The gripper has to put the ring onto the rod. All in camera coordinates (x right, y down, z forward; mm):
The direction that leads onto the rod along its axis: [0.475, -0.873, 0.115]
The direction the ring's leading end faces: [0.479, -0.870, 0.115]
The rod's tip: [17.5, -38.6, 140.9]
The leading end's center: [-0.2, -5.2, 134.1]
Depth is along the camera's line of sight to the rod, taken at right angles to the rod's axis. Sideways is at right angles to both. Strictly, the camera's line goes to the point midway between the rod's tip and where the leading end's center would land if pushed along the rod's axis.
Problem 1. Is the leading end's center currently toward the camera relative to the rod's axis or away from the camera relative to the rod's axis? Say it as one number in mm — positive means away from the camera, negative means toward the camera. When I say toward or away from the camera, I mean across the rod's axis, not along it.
-2.4

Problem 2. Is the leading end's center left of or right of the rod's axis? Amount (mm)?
Right, 0.4 mm

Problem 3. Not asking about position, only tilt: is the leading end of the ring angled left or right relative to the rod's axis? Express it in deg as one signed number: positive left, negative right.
0
